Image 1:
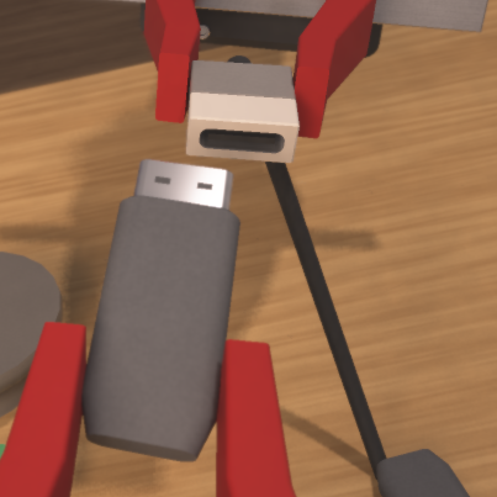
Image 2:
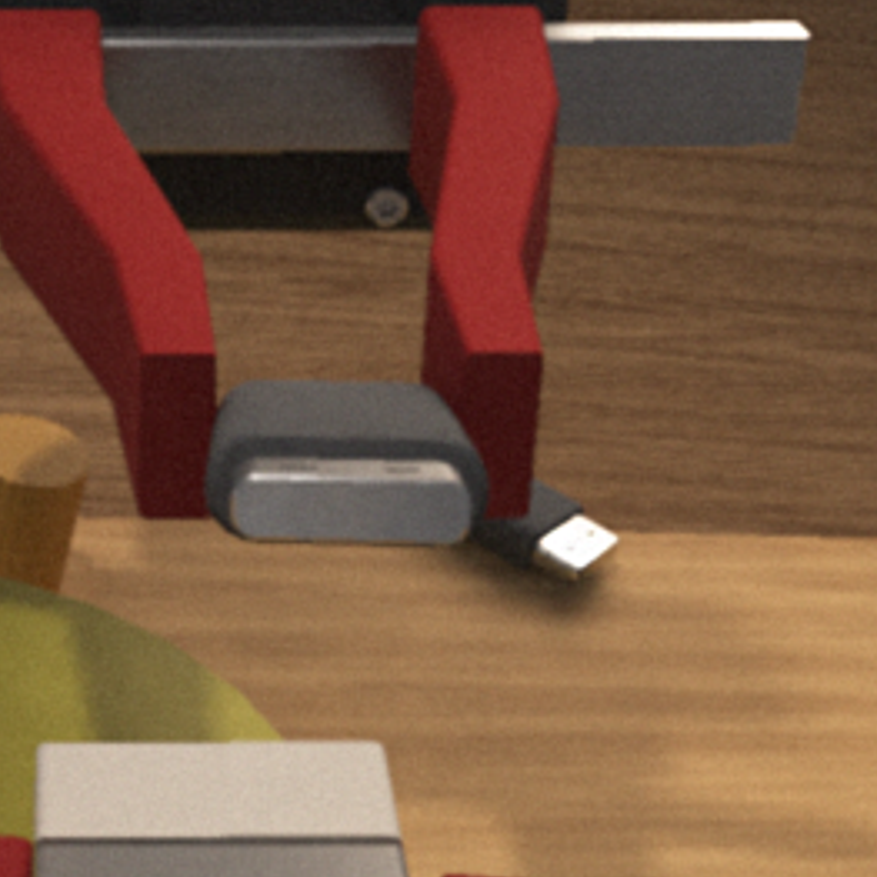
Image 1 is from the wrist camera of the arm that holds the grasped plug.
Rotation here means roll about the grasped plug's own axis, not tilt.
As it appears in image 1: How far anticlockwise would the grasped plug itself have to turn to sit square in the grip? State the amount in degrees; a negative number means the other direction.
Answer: -0.9
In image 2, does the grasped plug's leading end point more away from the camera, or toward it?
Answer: toward
